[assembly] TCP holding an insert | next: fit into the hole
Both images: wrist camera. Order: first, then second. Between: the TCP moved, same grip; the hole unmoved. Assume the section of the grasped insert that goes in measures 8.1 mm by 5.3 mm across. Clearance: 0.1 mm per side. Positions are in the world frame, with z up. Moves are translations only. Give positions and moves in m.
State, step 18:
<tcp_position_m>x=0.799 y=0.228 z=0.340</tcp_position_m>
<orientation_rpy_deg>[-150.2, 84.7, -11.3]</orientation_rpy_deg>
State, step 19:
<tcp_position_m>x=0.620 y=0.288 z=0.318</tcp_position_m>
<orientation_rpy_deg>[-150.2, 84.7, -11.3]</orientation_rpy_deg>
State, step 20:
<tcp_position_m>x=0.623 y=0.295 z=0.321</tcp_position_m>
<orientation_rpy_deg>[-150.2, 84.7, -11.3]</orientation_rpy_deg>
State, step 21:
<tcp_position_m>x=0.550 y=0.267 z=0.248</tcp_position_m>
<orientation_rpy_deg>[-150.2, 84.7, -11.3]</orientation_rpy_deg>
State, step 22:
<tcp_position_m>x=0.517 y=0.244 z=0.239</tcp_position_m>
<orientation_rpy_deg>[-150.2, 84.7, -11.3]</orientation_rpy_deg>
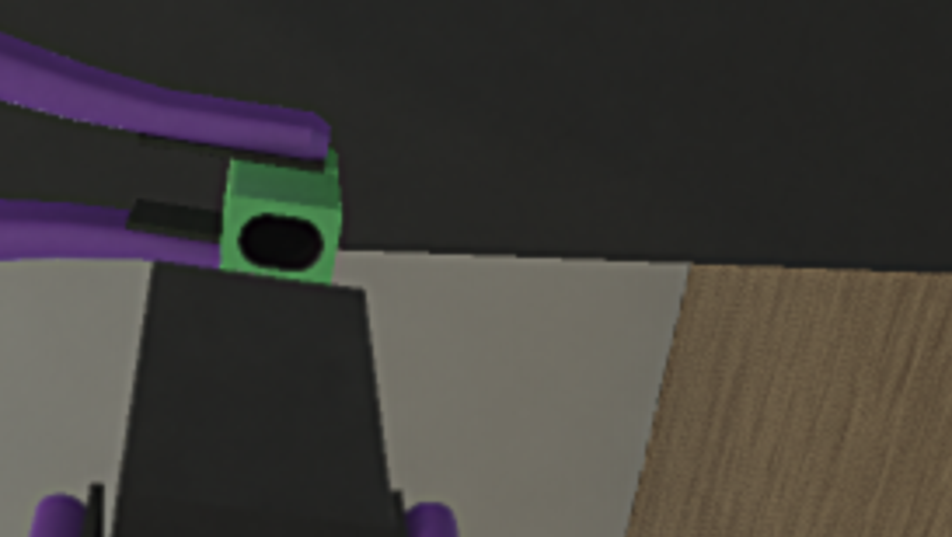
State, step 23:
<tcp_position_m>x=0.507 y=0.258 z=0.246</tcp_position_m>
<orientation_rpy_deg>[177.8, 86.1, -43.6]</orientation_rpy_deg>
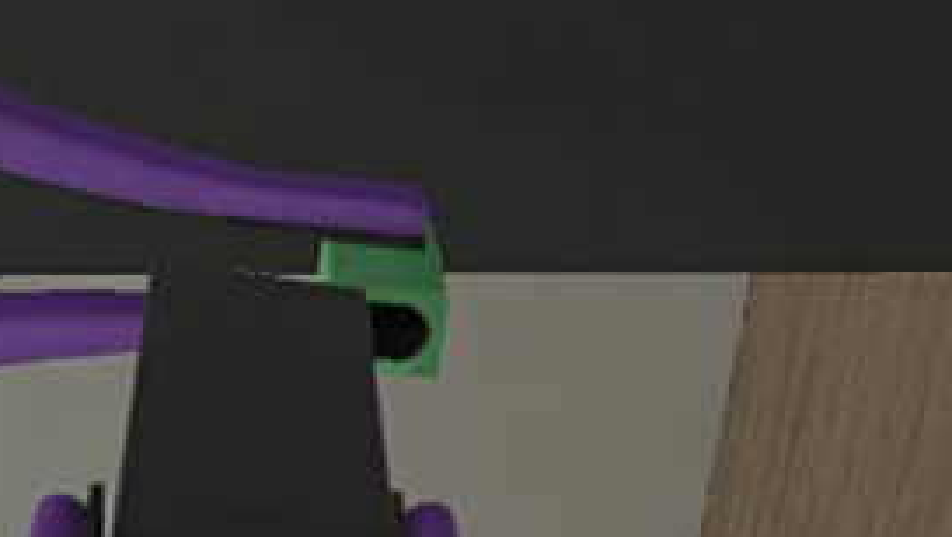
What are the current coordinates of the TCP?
x=0.507 y=0.258 z=0.246
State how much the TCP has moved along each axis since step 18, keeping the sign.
x=-0.292 y=0.030 z=-0.094
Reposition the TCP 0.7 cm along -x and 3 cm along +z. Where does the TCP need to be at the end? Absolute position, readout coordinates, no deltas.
x=0.500 y=0.258 z=0.276
